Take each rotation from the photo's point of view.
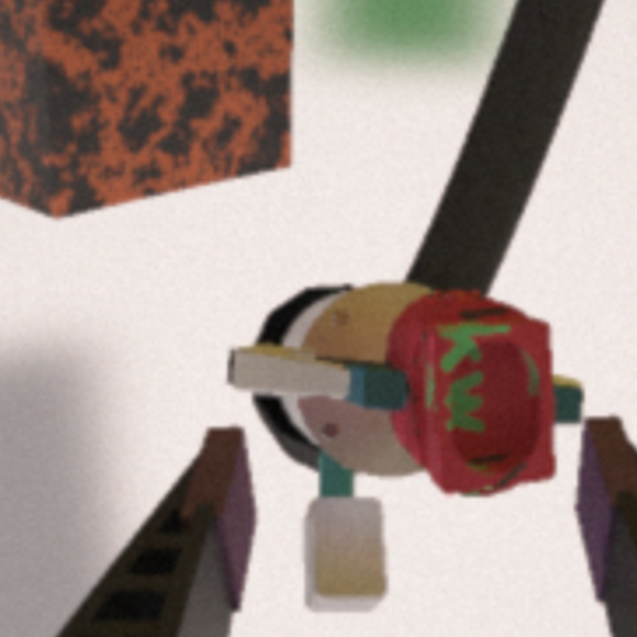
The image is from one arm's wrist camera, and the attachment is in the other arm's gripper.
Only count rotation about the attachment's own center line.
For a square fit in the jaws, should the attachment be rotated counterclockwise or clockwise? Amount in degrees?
11° clockwise

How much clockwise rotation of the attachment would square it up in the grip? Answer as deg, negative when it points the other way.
11
